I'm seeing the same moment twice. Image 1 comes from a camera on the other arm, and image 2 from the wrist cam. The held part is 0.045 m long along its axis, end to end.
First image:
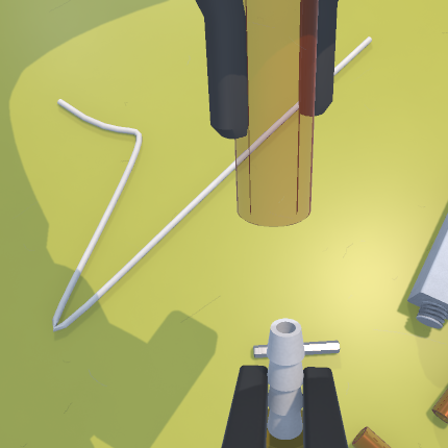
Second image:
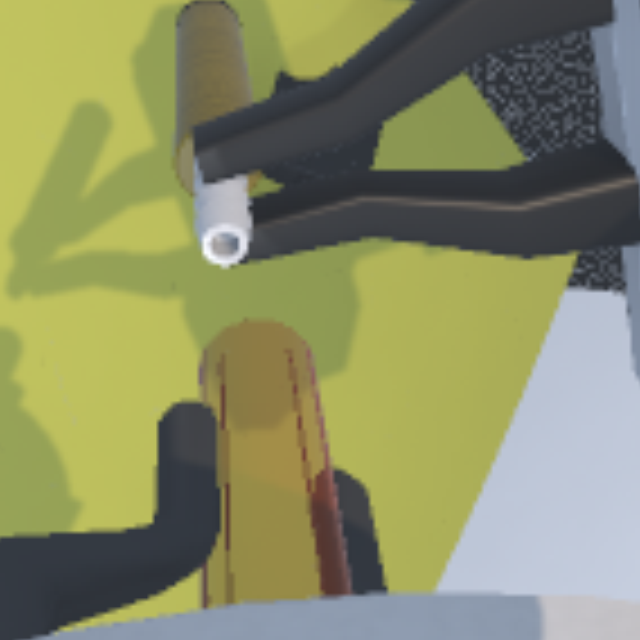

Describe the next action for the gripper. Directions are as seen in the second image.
Move the held part 2.7 mm left and 1.9 mm to the near side. Then guide it straight on.

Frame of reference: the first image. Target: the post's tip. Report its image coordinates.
(285, 327)

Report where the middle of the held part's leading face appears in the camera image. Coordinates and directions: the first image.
(273, 210)

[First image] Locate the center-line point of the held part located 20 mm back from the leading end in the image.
(273, 102)

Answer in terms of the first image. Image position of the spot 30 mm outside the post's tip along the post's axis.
(287, 198)

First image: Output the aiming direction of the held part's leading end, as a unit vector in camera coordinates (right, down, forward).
[0.03, 0.87, 0.50]

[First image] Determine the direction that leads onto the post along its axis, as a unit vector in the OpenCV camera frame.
[0.04, 0.87, 0.49]

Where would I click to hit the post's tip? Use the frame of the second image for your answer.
(224, 245)

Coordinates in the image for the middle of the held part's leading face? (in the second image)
(256, 366)

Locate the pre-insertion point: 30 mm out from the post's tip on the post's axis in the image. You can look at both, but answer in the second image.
(232, 362)

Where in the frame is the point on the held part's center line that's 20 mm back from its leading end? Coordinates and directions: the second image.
(266, 471)

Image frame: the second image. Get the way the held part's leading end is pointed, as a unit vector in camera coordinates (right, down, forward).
[0.07, -0.40, 0.91]

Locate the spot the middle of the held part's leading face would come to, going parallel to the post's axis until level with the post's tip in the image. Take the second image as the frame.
(245, 255)

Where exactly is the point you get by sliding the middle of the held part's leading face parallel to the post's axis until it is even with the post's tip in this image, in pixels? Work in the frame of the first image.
(274, 333)

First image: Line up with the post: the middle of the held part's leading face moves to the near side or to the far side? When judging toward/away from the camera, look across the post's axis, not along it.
far side
